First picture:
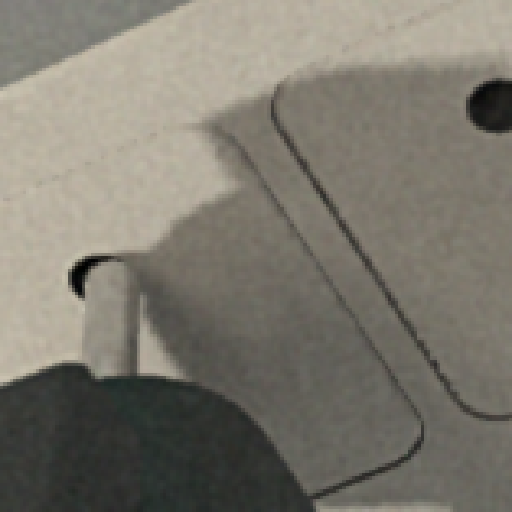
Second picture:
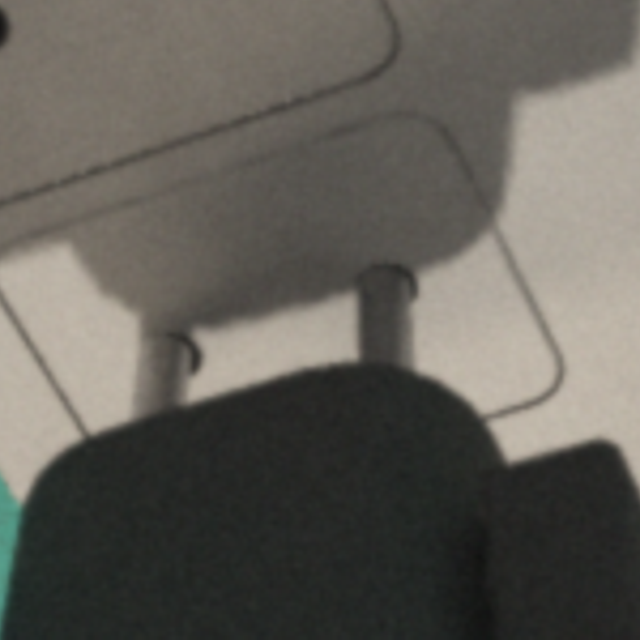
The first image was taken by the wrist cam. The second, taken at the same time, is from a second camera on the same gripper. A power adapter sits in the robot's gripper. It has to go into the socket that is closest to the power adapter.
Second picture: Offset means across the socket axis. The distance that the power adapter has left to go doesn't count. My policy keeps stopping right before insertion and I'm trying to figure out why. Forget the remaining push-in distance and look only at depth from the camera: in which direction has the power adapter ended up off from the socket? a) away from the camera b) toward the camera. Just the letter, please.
b
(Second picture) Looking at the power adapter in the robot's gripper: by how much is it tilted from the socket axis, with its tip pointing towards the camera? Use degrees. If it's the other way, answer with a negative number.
-1
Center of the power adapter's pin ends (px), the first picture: (168, 358)
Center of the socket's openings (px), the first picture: (158, 359)
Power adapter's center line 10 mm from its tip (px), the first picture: (167, 459)
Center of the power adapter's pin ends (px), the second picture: (273, 318)
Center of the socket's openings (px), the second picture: (278, 323)
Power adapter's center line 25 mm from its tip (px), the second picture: (263, 599)
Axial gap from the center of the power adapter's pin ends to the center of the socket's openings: 0.3 mm
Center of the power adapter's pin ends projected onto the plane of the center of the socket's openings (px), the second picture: (273, 315)
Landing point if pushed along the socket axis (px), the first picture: (168, 355)
